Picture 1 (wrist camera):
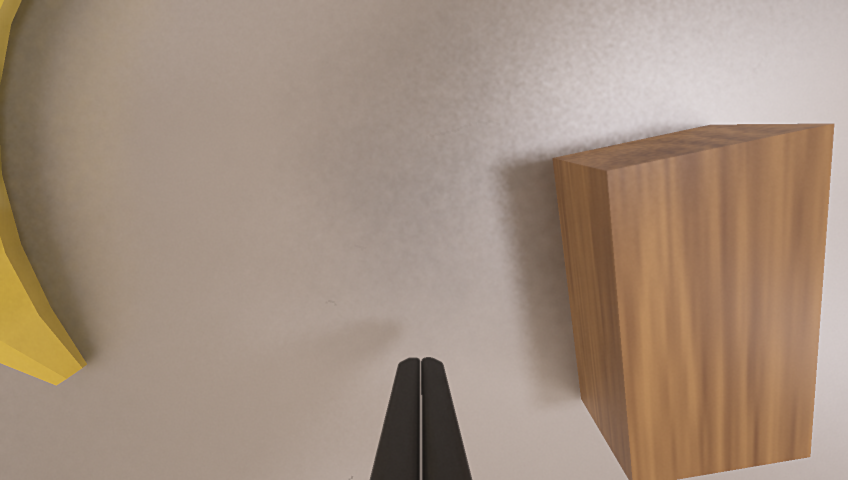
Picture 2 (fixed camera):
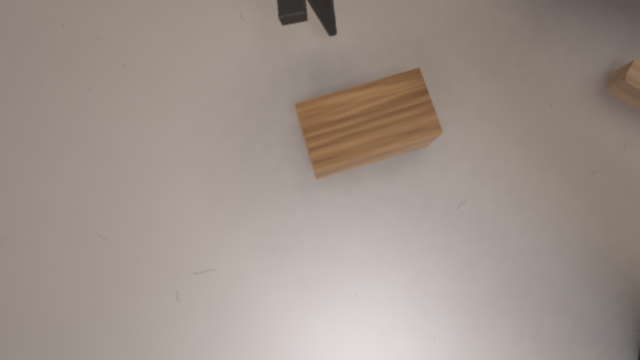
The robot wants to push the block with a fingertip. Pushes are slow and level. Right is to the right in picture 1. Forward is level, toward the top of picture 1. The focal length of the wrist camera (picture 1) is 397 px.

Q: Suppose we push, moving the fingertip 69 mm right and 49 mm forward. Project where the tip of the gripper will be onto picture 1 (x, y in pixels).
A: [710, 182]

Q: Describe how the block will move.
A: It slides, and turns clockwise by about 40° (seen from above).
